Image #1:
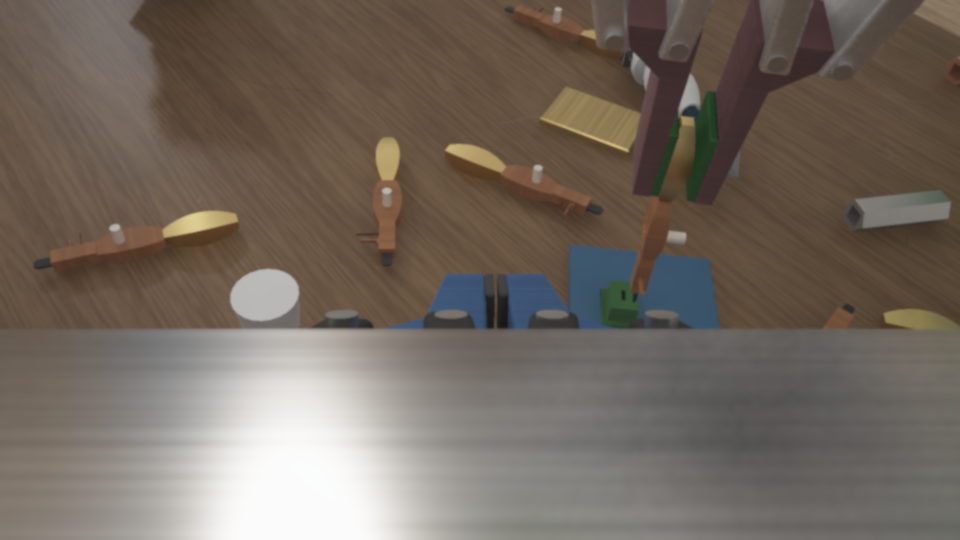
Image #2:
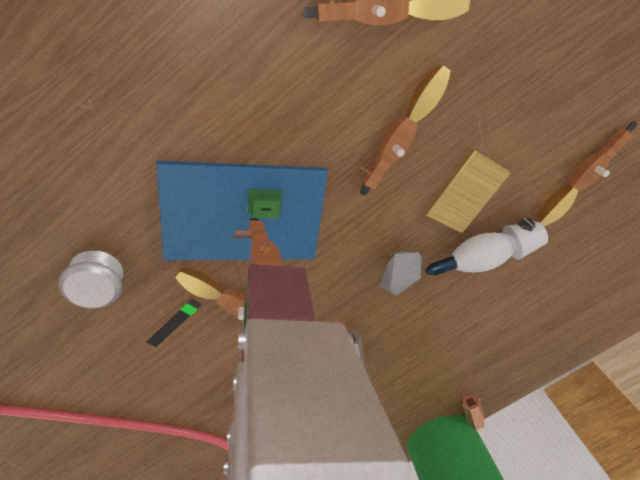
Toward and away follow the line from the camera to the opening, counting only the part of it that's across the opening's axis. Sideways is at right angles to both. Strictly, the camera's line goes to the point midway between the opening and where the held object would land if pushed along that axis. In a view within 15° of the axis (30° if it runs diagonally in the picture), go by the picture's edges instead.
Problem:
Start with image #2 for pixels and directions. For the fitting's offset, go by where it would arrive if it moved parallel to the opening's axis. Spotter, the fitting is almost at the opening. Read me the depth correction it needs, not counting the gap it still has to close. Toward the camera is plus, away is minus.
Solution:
+0.7 mm
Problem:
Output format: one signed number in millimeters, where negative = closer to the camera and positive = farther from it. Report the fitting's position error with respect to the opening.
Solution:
0.7
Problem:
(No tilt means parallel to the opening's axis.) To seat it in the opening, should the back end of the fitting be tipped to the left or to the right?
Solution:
left
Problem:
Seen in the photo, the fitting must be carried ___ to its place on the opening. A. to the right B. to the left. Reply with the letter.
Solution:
A
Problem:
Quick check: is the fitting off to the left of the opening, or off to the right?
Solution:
It's off to the left.
